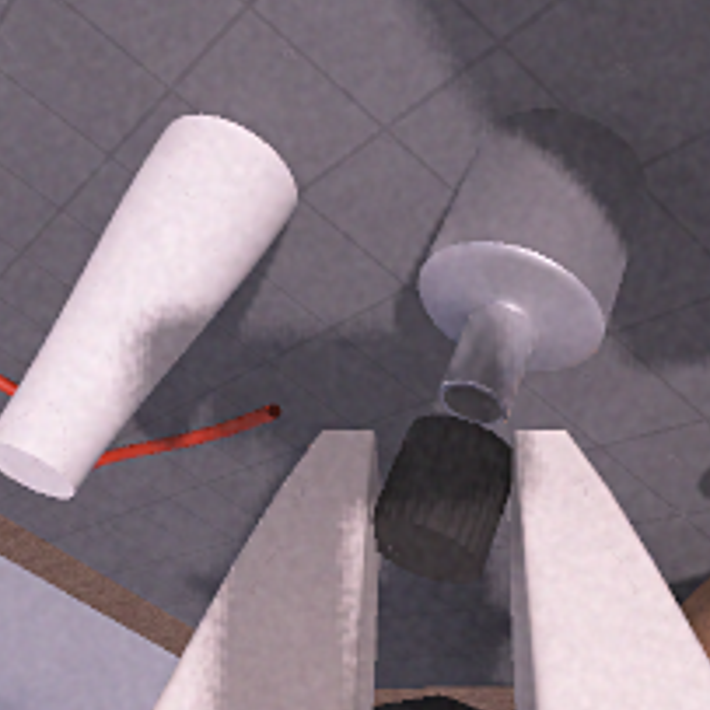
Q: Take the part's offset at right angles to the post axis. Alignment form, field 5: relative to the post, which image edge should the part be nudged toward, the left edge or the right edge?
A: Left edge
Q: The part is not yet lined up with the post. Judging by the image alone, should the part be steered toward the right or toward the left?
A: Toward the left
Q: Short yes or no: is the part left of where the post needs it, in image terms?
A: No
